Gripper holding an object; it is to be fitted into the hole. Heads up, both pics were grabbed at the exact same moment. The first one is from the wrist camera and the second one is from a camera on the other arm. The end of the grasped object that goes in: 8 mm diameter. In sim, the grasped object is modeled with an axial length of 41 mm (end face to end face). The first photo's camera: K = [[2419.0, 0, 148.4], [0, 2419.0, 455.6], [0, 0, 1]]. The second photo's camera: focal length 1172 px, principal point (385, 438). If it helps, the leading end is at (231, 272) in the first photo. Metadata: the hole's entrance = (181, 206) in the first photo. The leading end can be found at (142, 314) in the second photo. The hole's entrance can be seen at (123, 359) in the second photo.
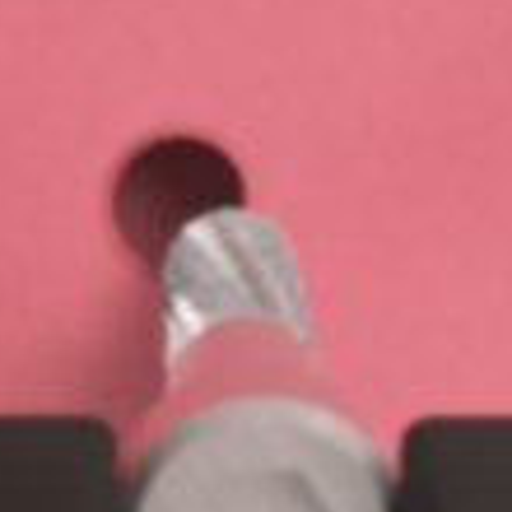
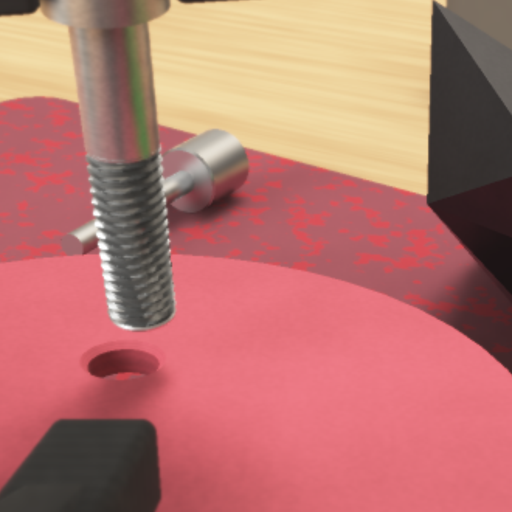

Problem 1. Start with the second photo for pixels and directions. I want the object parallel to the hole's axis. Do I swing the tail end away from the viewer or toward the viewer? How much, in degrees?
Away, 7°
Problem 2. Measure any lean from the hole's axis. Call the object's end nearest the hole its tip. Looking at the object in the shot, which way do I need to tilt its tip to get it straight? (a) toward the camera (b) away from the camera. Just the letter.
a
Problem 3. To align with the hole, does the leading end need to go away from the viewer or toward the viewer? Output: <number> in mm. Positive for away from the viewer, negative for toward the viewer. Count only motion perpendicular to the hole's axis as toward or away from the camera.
2.8
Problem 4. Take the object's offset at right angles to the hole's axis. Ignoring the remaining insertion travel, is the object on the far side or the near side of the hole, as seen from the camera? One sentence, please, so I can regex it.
It is on the near side.
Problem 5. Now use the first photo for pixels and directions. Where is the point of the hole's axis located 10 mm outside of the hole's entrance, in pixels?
(192, 229)
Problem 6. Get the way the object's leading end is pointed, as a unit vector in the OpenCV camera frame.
[0.00, -0.35, 0.94]
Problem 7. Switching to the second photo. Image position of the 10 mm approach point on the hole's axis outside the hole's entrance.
(116, 283)
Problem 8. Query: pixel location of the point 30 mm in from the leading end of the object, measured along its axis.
(112, 63)
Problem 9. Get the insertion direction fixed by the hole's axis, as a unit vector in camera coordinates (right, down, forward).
[-0.04, 0.85, 0.52]
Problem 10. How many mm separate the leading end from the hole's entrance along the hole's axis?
7.2 mm
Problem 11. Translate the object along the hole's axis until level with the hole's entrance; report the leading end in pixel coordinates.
(146, 368)
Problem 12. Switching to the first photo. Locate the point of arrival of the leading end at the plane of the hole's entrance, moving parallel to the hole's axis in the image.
(221, 254)
